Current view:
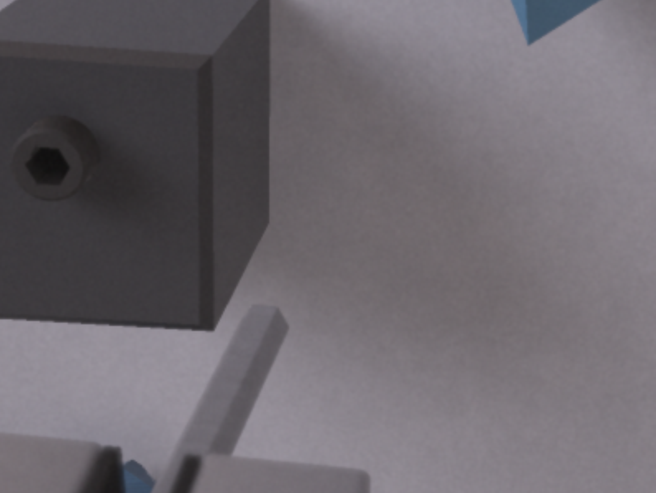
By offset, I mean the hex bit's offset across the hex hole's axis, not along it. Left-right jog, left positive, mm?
26.4 mm
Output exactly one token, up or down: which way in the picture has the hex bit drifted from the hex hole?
down
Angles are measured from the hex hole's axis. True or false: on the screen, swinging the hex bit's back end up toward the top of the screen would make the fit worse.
False
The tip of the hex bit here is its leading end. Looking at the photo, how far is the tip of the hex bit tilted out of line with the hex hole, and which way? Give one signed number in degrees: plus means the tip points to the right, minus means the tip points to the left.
2°
